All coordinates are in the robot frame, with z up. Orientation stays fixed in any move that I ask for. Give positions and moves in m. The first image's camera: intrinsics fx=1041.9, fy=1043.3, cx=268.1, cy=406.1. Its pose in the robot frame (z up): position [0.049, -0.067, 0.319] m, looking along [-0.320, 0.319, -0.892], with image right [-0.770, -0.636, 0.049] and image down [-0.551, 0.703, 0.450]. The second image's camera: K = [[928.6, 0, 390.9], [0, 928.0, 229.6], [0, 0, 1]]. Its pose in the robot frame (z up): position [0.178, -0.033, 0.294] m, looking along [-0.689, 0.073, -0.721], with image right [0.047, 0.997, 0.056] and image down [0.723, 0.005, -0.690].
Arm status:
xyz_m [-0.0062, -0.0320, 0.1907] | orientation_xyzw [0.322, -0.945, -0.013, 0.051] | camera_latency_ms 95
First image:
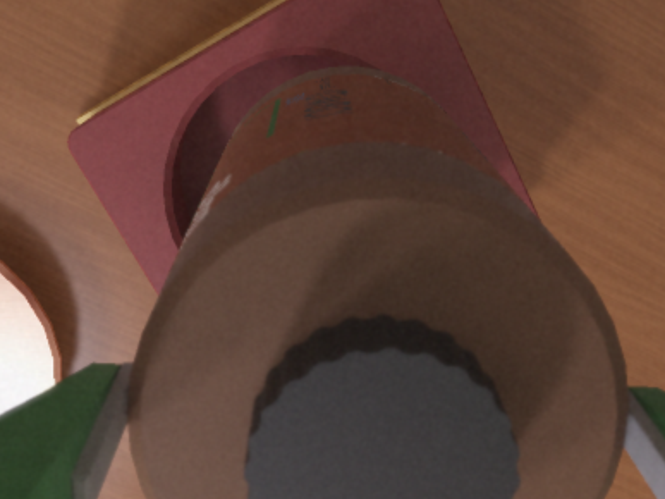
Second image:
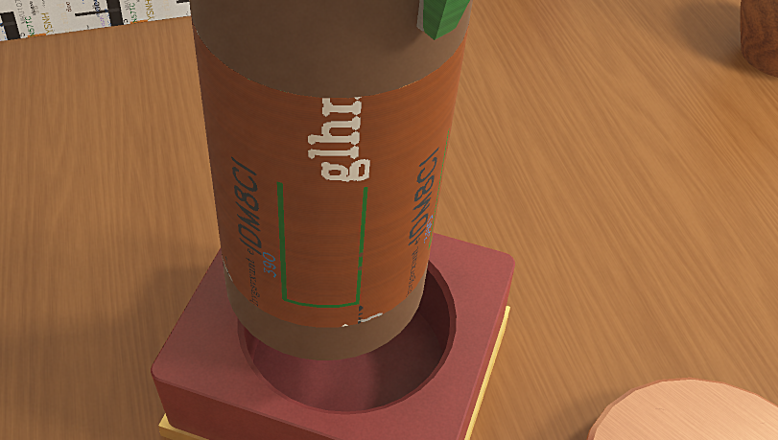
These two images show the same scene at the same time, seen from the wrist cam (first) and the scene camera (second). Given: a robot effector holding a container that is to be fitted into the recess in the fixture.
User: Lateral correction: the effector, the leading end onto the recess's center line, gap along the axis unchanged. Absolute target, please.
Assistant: [0.0013, -0.0252, 0.1903]

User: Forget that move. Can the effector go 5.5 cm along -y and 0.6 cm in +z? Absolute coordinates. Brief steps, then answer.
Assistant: Now at [-0.0062, -0.0320, 0.1907]
Move by [0.0000, -0.0550, 0.0060]
x: -0.0062 + 0.0000 = -0.0062
y: -0.0320 - 0.0550 = -0.0870
z: 0.1907 + 0.0060 = 0.1967
Answer: [-0.0062, -0.0870, 0.1967]
